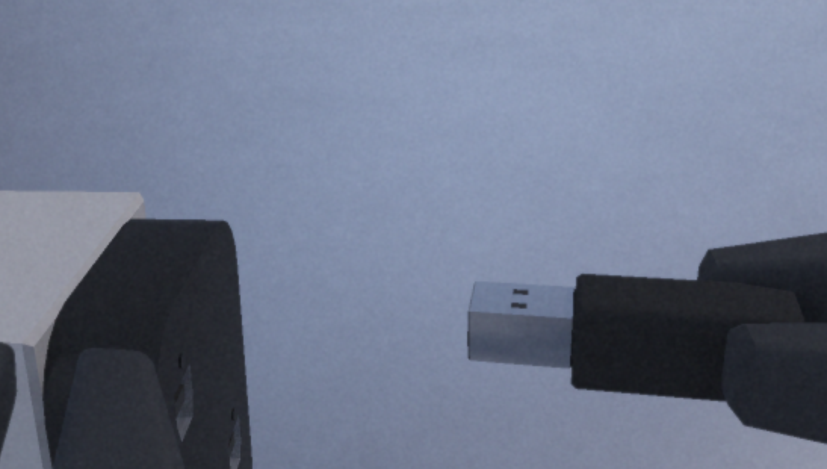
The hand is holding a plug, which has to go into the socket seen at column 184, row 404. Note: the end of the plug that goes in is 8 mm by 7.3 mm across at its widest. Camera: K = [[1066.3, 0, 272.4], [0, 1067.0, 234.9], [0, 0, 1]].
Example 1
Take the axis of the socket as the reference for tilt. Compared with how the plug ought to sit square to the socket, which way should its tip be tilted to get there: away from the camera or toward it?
Toward it
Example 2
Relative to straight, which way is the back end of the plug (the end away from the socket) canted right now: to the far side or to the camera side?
Camera side
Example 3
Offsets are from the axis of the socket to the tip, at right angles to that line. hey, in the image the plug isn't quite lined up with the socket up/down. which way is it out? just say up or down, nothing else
up
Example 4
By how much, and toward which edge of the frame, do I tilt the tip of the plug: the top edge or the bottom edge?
2.6° toward the bottom edge
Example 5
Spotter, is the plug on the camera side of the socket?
Yes
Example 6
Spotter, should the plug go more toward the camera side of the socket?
No
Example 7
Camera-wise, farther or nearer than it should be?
Nearer
